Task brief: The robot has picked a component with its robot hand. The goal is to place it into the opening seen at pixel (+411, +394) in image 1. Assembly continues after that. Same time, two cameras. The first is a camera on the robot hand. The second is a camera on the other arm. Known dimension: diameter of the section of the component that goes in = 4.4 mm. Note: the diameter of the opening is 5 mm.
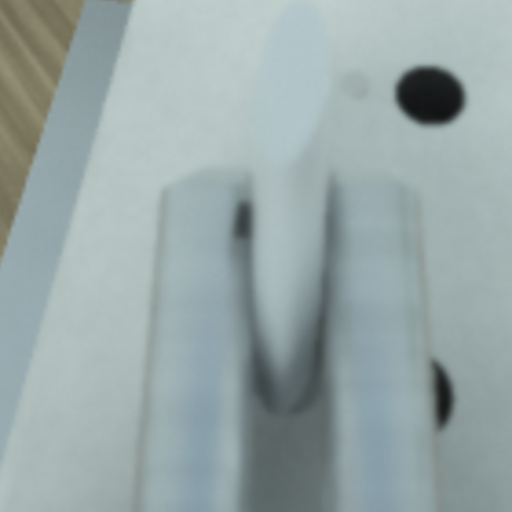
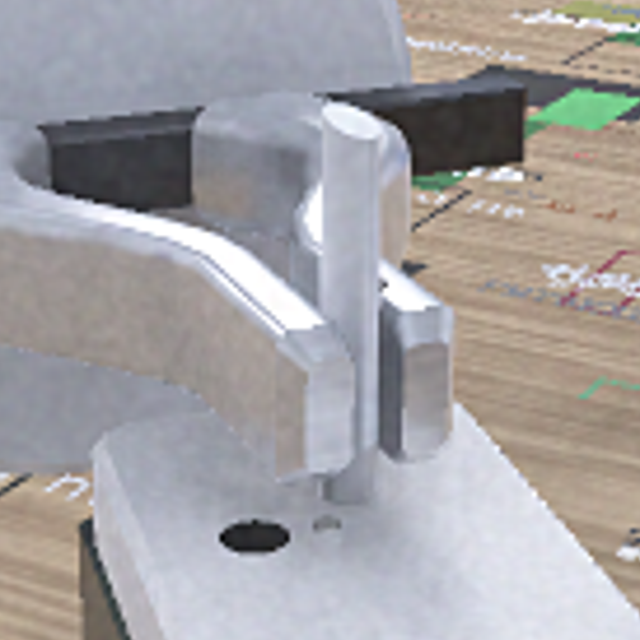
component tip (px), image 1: [288, 375]
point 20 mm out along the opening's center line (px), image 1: [436, 208]
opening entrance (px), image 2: [254, 537]
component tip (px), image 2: [347, 492]
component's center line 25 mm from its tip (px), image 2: [351, 167]
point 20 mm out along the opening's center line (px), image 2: [253, 277]
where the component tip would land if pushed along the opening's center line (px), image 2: [346, 517]
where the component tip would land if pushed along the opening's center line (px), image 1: [287, 392]
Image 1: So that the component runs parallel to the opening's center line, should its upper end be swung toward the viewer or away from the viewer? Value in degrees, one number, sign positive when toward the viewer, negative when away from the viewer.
0
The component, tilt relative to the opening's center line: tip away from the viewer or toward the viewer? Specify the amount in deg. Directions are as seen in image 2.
0°
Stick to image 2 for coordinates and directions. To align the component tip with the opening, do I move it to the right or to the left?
left
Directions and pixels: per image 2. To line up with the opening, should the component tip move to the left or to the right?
left
